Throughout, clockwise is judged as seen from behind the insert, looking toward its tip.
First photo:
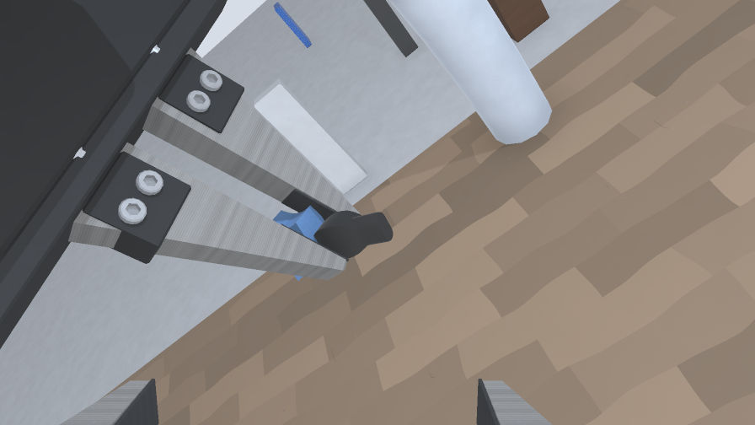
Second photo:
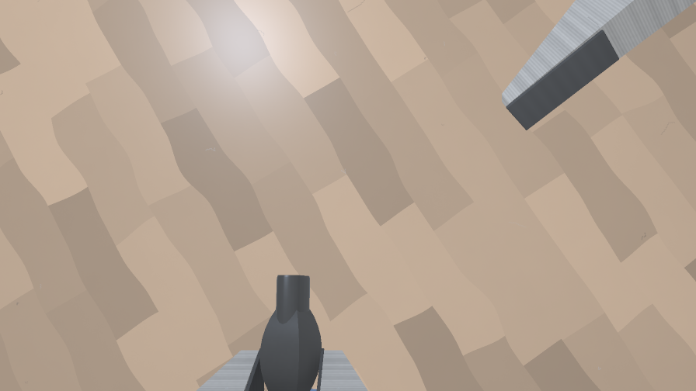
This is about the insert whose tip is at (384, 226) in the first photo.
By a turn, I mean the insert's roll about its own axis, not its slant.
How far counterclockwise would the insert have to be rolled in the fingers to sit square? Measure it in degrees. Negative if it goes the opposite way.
-18

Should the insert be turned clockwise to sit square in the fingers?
yes
